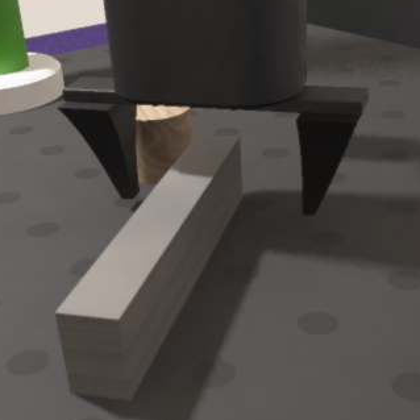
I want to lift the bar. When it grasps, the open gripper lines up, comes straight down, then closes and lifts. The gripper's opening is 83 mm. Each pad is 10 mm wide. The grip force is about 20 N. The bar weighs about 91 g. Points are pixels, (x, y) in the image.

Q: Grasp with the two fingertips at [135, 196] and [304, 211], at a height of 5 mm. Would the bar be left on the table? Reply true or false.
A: false
